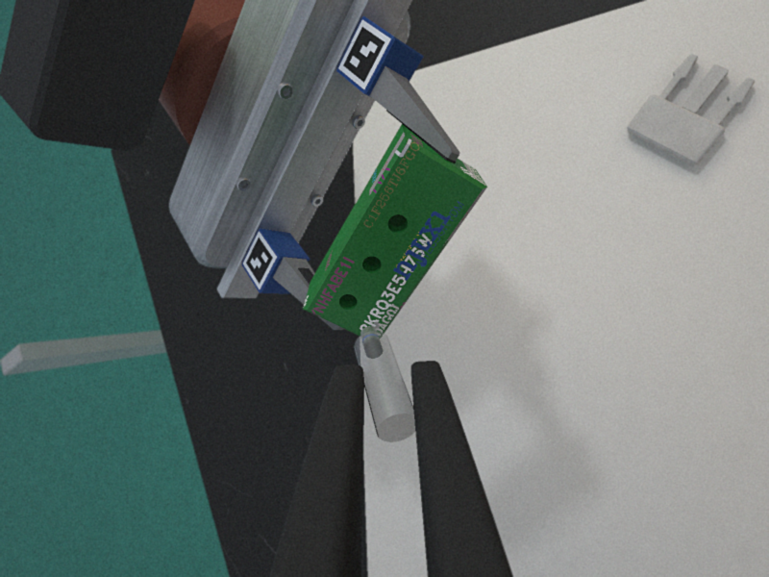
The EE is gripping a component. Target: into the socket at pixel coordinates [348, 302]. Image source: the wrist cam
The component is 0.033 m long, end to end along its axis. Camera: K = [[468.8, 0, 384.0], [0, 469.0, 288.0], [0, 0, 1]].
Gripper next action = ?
Swing the component's tail end 13.1° to the left and 5.8° toward the viewer, pivoting on its tip. Move the component 6 mm to the left and 3 mm toward the viewer. Then push it straight in.

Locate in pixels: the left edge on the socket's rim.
x=339, y=301

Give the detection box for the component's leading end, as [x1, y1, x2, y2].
[360, 326, 376, 338]

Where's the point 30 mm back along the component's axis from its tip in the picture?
x=394, y=417

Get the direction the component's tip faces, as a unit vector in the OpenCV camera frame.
[-0.23, -0.57, 0.79]

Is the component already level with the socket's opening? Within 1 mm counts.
no

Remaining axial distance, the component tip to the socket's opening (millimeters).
11 mm

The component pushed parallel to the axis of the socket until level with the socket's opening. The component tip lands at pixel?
x=369, y=311
